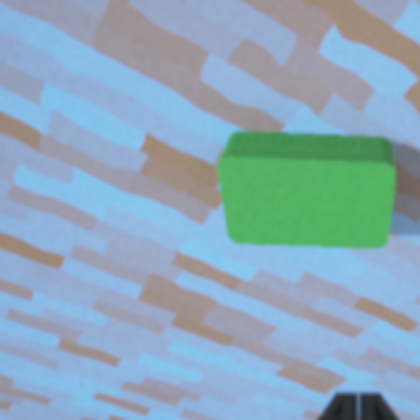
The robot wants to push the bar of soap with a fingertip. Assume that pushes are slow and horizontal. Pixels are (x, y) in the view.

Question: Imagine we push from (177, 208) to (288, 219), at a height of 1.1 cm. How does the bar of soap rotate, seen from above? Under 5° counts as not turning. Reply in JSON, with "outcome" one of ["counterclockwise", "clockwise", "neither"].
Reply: {"outcome": "counterclockwise"}
